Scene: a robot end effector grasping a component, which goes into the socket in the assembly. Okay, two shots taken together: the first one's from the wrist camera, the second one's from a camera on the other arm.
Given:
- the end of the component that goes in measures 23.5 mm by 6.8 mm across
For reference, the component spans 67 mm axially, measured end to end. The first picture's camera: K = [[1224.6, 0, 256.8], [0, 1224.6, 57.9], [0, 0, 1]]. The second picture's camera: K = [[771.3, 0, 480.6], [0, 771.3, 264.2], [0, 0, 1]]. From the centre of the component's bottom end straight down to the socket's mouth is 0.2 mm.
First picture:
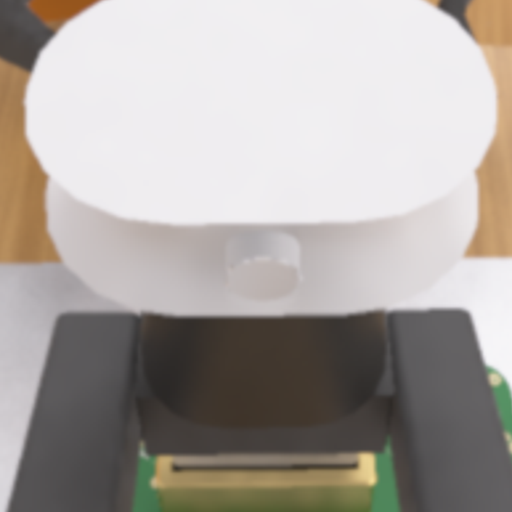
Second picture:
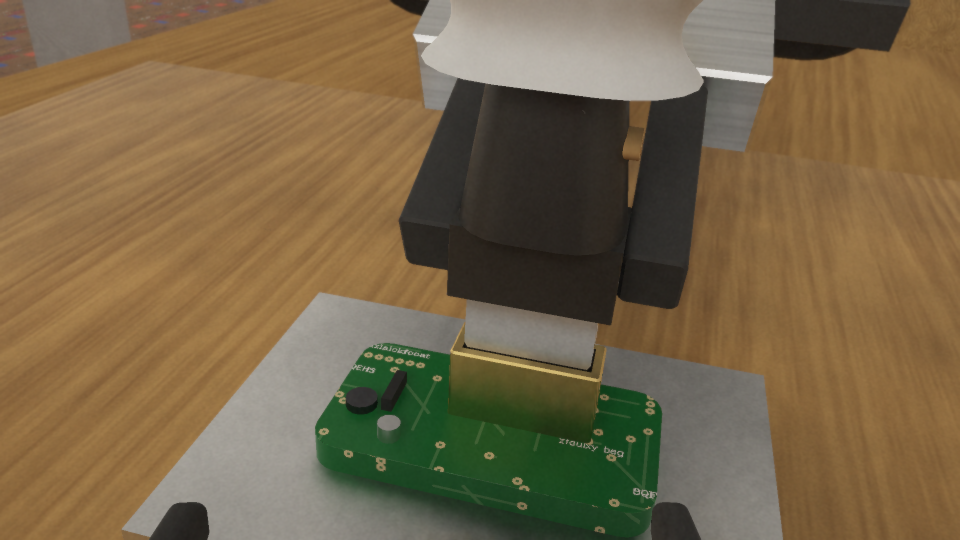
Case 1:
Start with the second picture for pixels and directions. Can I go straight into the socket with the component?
Yes. It's lined up and straight, so slide it straight in.
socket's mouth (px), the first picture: [265, 443]
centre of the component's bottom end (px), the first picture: [265, 441]
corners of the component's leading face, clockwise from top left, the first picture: [180, 419], [349, 417], [352, 464], [178, 466]
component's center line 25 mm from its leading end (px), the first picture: [263, 339]
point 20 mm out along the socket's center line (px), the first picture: [264, 363]
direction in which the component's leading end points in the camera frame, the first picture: [0.01, 0.70, 0.72]
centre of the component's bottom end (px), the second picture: [529, 348]
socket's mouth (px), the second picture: [529, 348]
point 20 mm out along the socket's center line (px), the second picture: [539, 255]
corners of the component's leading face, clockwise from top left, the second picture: [475, 327], [591, 349], [586, 369], [467, 346]
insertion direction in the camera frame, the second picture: [-0.06, 0.87, 0.50]
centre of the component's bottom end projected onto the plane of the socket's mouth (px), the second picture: [529, 348]
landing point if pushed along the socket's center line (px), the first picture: [265, 442]
